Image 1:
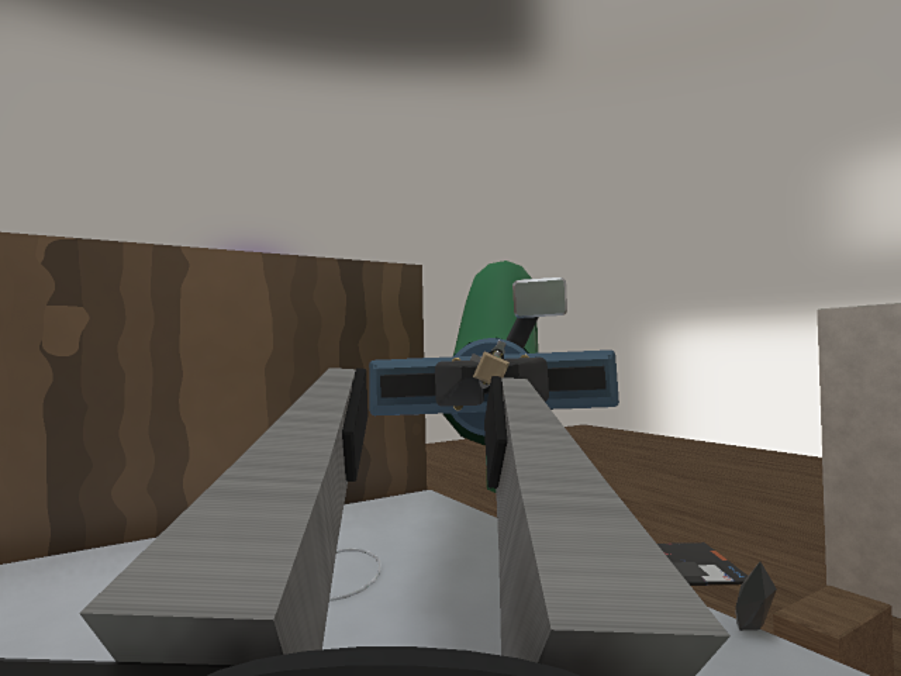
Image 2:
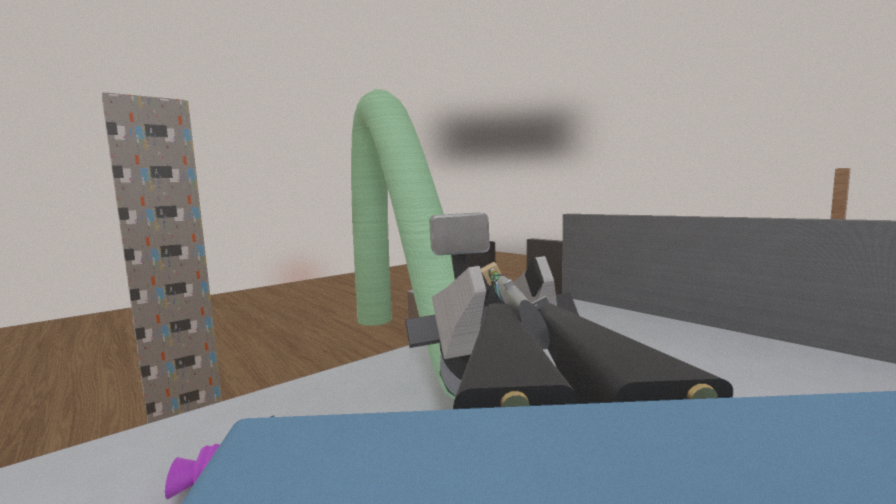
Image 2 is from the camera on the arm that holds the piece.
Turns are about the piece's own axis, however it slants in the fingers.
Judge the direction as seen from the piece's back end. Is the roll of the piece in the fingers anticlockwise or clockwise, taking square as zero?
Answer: Anticlockwise

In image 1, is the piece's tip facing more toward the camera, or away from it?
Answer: Toward

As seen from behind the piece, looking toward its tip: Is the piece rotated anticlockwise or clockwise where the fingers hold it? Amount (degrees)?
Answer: Anticlockwise, 26 degrees
